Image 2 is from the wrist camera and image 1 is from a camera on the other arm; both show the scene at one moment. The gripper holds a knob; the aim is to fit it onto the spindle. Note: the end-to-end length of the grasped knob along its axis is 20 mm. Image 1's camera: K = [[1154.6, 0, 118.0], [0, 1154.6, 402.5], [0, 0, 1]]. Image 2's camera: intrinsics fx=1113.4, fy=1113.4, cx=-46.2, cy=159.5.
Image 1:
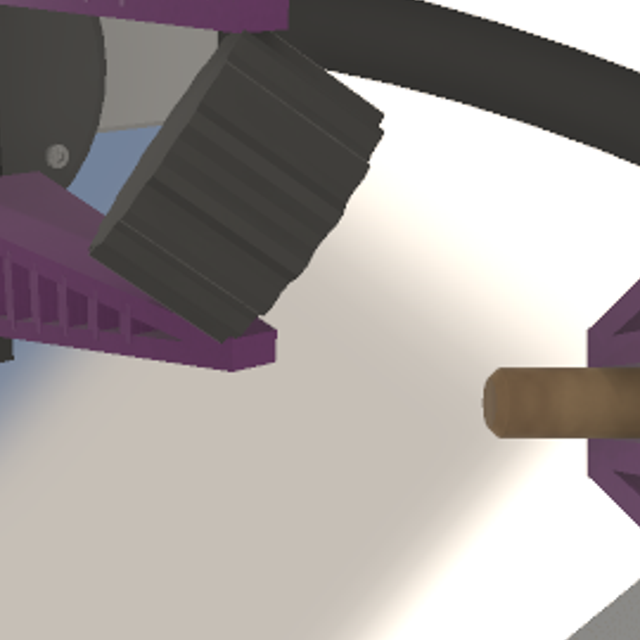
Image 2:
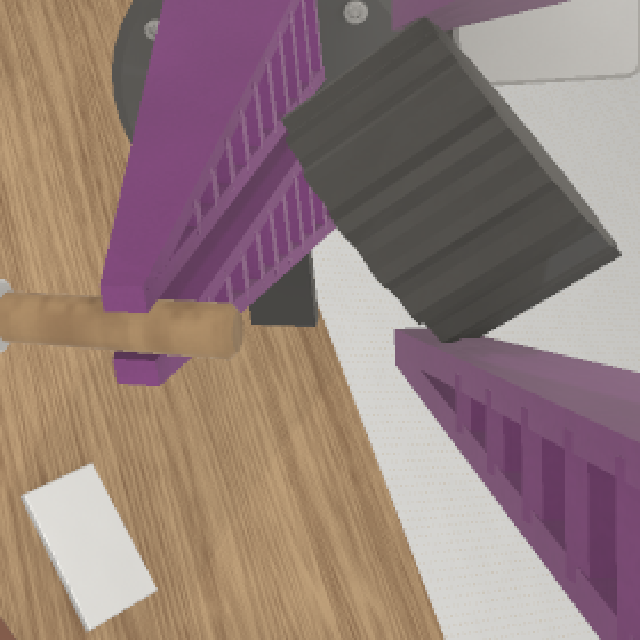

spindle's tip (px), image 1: [489, 402]
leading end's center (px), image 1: [295, 228]
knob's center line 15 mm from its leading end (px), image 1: [197, 159]
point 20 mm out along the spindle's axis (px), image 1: [315, 402]
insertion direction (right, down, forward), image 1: [1.00, 0.00, -0.05]
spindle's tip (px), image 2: [237, 331]
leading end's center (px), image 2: [372, 226]
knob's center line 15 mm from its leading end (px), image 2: [482, 154]
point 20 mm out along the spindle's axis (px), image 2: [384, 341]
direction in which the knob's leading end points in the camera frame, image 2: [-0.70, 0.58, 0.42]
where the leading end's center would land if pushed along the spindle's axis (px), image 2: [200, 223]
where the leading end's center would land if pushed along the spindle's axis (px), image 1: [469, 226]
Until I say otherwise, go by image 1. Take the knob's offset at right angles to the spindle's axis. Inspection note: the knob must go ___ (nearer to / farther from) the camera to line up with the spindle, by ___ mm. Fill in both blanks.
Nearer to, 10.9 mm
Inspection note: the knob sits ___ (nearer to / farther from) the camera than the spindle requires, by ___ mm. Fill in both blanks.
Farther from, 10.9 mm
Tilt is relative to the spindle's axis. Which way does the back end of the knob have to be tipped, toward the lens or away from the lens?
Away from the lens
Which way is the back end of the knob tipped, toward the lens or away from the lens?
Toward the lens
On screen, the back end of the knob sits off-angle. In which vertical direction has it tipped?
Up
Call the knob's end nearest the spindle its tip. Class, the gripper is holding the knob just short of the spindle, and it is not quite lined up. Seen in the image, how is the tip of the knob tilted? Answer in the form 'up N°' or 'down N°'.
down 33°
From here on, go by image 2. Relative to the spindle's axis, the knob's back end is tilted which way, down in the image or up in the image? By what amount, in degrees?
up, 35°
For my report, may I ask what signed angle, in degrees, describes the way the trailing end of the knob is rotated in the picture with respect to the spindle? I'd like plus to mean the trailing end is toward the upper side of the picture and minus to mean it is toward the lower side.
+35°
